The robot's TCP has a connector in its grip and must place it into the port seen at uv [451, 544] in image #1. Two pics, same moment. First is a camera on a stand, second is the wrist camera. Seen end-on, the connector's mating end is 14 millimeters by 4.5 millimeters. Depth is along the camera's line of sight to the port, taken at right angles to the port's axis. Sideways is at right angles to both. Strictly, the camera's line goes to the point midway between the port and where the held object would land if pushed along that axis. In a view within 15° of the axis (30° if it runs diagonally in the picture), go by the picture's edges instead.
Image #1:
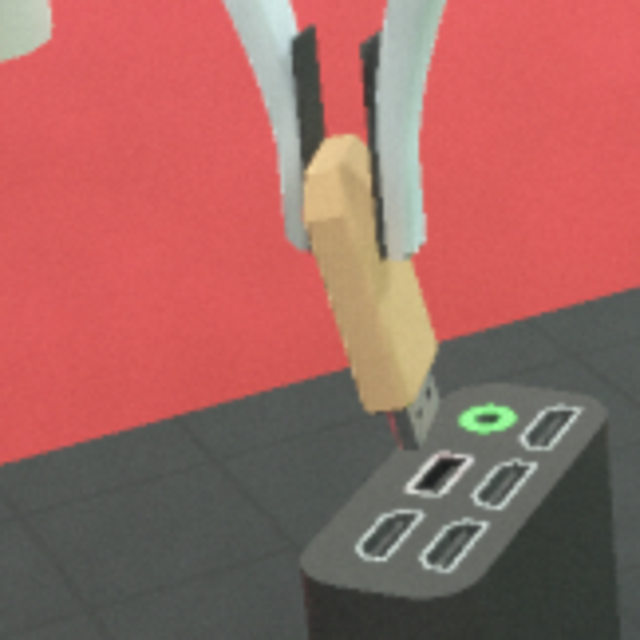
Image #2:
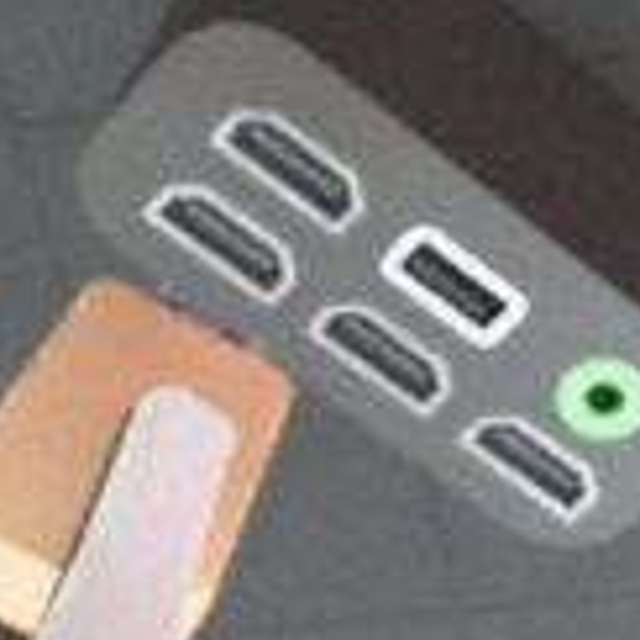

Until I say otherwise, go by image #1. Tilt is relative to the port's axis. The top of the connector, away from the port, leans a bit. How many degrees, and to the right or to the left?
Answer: 11.1° to the left
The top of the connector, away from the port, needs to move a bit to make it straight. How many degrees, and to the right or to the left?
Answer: 11.1° to the right
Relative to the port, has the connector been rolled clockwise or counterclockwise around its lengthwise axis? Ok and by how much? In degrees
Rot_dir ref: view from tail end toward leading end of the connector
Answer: Counterclockwise, 10.1 degrees
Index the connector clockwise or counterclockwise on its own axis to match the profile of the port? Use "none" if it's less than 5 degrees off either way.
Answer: Clockwise
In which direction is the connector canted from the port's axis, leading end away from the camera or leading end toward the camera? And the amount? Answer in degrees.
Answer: Away, 1.5 degrees
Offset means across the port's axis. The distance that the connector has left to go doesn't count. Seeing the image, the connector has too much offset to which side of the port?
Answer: The left
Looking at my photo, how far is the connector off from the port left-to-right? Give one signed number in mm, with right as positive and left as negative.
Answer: -3.9 mm
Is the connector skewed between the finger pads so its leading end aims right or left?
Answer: Right
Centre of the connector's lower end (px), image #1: (417, 428)
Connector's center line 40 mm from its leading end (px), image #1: (348, 209)
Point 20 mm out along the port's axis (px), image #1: (442, 434)
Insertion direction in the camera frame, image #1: [0.08, 0.93, 0.35]
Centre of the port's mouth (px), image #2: (226, 239)
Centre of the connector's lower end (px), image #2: (199, 323)
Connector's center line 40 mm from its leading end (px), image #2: (84, 531)
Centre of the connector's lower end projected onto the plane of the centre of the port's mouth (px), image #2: (244, 210)
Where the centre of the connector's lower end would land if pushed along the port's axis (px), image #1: (427, 543)
